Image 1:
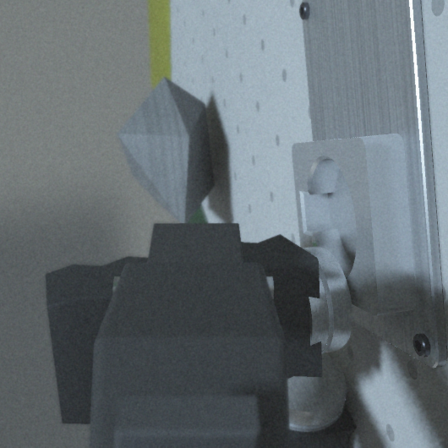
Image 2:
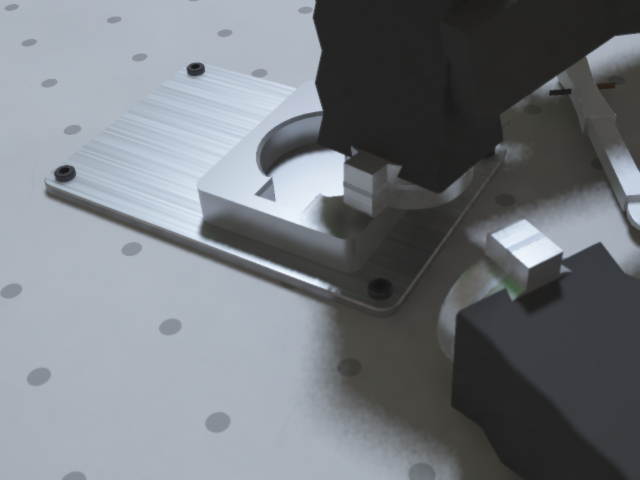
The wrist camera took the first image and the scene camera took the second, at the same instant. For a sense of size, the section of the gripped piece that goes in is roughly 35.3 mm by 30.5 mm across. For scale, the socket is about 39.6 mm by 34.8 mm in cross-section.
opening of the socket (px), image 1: (328,218)
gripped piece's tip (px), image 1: (328,297)
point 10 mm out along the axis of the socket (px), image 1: (296,222)
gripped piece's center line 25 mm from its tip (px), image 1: (247,311)
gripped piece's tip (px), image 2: (408,173)
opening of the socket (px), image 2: (328,150)
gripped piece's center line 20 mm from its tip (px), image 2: (411,99)
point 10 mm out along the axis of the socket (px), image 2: (325,117)
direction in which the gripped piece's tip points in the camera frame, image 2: [0.03, 0.78, 0.63]
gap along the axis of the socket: 1.7 mm
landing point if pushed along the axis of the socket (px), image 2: (408,178)
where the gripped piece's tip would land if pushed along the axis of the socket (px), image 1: (334,296)

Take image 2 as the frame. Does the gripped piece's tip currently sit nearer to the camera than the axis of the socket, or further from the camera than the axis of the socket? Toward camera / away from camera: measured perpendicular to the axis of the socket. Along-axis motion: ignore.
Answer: nearer

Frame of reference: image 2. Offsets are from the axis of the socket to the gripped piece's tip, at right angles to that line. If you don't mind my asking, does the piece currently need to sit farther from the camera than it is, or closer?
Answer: farther

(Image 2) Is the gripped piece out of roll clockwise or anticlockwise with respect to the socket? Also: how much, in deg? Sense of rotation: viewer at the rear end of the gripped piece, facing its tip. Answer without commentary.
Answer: clockwise, 8 deg

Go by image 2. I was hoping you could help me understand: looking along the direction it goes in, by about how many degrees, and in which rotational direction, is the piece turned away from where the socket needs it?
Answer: 8° clockwise

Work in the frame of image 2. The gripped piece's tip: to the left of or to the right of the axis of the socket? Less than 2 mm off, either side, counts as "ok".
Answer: right

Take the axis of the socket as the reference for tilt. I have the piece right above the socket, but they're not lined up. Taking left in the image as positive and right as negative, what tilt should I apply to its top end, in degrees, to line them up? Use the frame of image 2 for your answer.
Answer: 2°

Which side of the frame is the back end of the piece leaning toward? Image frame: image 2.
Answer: Right

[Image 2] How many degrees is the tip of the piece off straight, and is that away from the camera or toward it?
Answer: 3°, toward the camera

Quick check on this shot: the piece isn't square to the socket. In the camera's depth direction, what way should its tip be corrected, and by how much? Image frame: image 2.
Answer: Away from the camera, 3°

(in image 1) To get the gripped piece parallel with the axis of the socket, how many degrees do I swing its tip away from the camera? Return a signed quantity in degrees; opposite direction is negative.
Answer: -3
